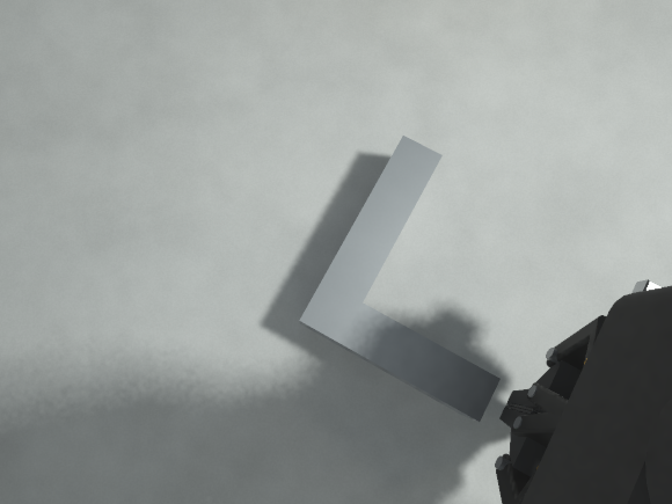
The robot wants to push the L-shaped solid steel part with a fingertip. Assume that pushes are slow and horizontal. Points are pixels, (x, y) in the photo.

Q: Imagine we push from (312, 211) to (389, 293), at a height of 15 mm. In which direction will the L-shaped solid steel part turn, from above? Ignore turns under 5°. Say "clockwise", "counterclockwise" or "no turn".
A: no turn
